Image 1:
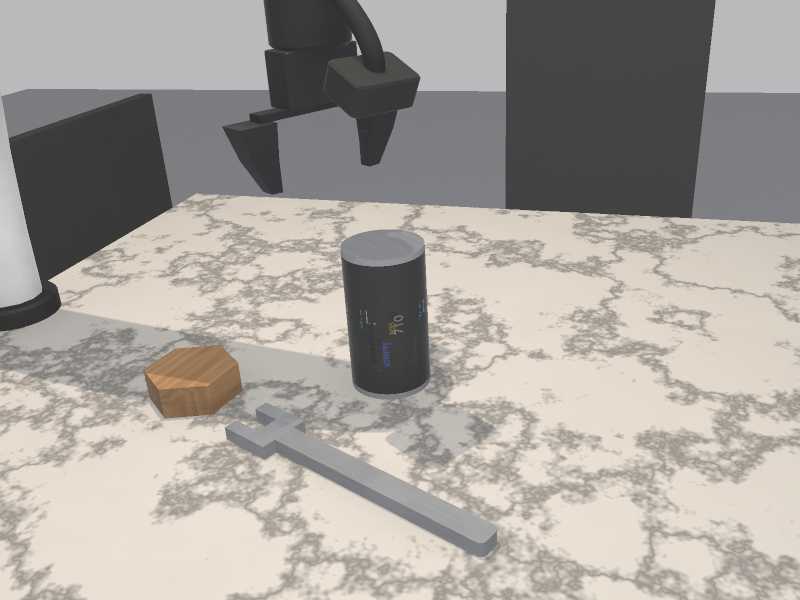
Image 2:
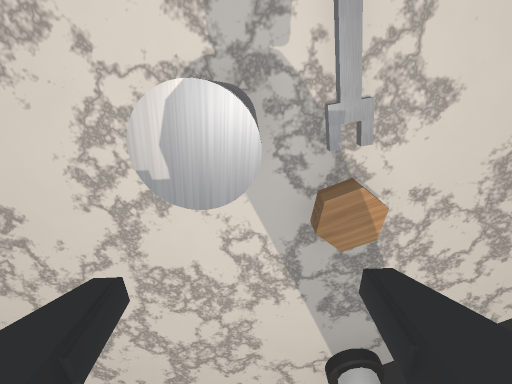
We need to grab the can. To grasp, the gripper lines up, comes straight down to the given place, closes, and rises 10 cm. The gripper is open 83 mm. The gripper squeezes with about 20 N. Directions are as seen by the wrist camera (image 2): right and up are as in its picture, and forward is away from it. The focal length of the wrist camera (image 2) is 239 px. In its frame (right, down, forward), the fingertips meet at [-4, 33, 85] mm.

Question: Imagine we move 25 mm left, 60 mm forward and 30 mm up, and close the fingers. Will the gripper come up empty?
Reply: Yes
